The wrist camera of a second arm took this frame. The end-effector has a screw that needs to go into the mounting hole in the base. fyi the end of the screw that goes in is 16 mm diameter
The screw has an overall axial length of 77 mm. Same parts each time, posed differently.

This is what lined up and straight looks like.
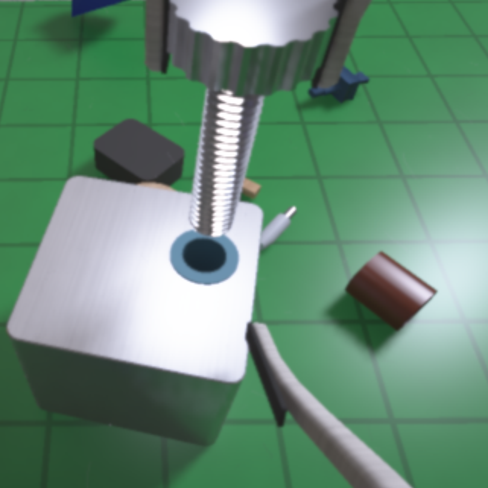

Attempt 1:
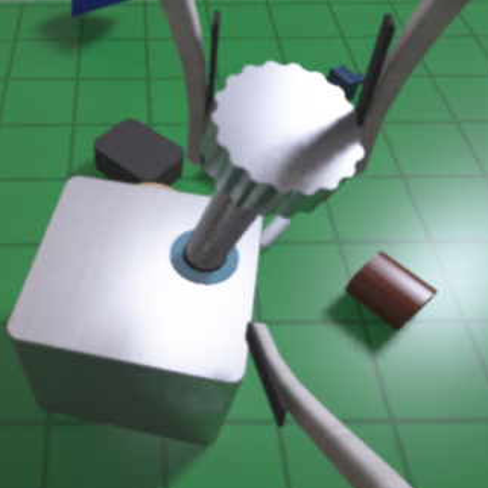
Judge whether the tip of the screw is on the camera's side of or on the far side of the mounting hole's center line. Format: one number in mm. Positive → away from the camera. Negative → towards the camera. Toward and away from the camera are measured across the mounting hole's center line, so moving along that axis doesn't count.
-0.4
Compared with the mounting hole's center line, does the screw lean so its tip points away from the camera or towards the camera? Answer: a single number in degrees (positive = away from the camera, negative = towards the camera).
12.3
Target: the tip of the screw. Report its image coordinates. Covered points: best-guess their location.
(205, 251)
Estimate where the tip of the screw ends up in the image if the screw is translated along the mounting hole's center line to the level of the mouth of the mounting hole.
(204, 255)

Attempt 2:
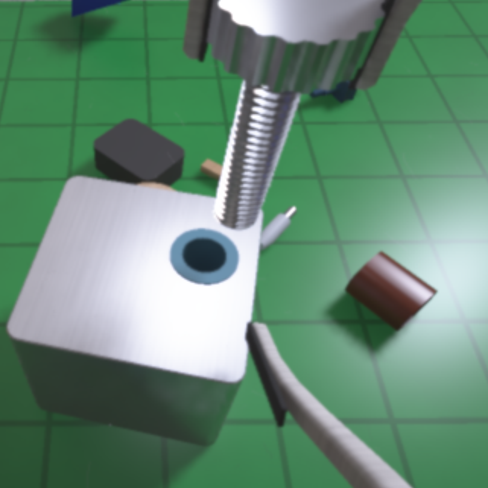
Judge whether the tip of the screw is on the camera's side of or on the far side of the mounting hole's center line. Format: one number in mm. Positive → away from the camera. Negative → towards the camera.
4.1
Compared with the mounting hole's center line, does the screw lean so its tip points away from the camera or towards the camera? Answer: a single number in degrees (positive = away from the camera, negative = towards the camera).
1.6
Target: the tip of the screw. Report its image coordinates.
(235, 213)
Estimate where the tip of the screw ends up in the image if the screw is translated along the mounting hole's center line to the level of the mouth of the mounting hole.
(226, 250)

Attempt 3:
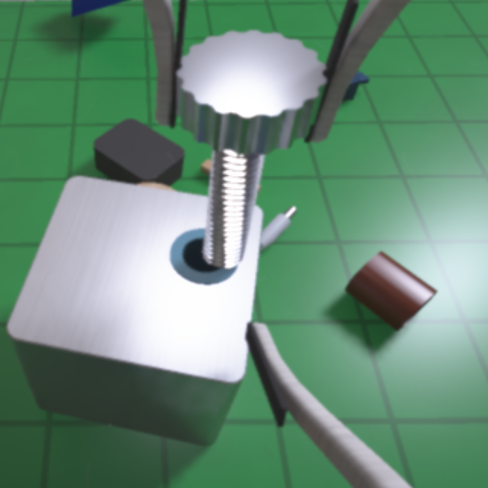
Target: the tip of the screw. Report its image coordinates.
(223, 252)
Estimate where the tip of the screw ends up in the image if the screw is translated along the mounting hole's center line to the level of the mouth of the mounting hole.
(223, 255)

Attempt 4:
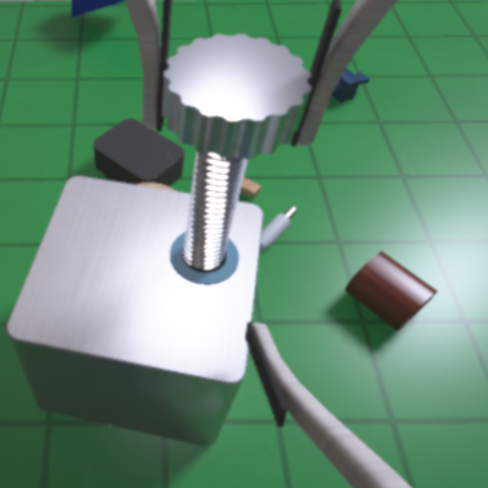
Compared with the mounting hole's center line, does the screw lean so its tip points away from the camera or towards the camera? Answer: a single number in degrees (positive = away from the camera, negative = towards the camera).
-0.2
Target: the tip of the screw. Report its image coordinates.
(203, 254)
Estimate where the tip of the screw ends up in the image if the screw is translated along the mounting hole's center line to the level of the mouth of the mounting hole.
(203, 254)

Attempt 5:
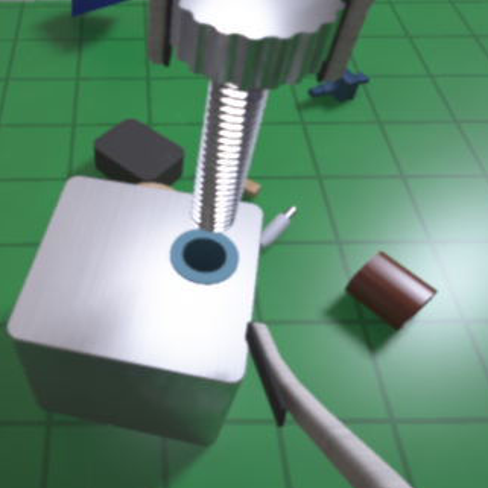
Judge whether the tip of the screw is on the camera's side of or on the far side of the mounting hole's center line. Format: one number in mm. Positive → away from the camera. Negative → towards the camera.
-0.1
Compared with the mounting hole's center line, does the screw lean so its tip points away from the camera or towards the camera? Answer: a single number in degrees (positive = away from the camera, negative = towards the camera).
0.5
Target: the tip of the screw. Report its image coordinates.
(212, 216)
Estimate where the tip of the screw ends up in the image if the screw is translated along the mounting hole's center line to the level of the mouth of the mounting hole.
(205, 255)
